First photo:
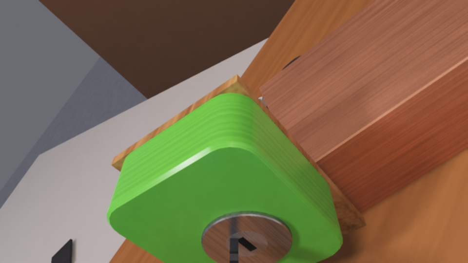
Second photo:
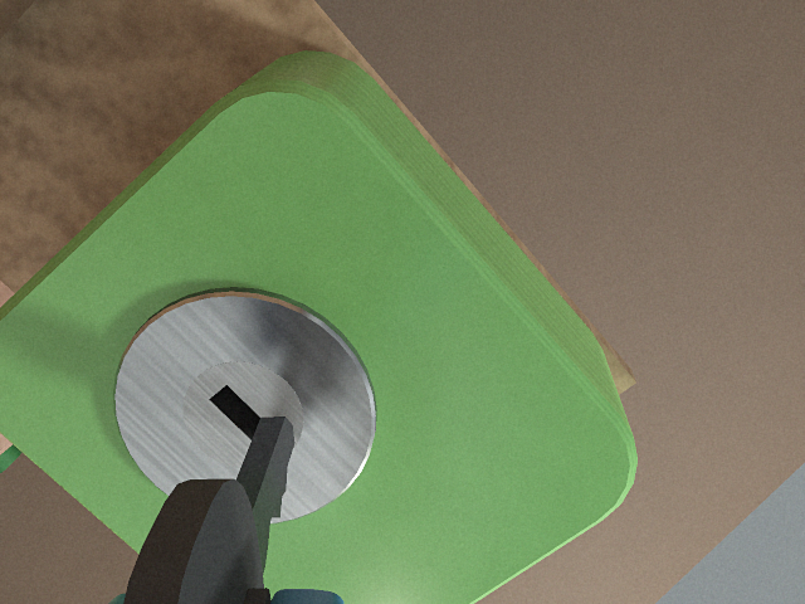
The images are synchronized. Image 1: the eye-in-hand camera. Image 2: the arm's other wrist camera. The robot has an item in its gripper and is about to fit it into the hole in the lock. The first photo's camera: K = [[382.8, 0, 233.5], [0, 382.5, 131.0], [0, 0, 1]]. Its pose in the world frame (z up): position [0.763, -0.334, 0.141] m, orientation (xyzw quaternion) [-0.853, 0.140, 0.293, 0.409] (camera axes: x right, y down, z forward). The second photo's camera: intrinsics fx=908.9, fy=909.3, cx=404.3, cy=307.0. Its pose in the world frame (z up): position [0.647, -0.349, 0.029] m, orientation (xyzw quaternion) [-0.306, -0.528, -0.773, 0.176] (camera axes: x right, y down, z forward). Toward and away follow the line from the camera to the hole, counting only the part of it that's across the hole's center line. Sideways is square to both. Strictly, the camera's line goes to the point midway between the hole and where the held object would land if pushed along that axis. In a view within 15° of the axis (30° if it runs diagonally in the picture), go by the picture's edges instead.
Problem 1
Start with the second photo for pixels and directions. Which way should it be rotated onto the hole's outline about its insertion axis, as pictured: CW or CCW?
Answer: CCW

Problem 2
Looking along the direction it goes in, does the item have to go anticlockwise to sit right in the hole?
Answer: Yes

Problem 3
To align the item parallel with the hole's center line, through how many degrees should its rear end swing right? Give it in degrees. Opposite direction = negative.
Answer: 0

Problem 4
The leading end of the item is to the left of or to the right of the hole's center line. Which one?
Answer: right

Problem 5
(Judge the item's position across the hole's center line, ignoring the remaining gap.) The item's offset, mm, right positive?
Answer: 4.9 mm

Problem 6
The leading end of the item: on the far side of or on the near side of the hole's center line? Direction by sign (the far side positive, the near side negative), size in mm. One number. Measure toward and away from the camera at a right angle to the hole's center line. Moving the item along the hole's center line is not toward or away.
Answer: +0.4
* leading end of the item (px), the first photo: (234, 240)
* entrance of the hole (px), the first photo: (246, 244)
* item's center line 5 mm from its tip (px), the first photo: (234, 253)
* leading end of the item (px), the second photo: (281, 434)
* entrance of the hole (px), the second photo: (243, 416)
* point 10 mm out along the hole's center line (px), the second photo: (222, 463)
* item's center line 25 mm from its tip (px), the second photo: (233, 576)
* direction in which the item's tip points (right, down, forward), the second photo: [0.05, -0.38, 0.92]
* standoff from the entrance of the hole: 0.1 mm
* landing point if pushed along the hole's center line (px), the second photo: (282, 433)
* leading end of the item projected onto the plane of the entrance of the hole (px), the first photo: (234, 239)
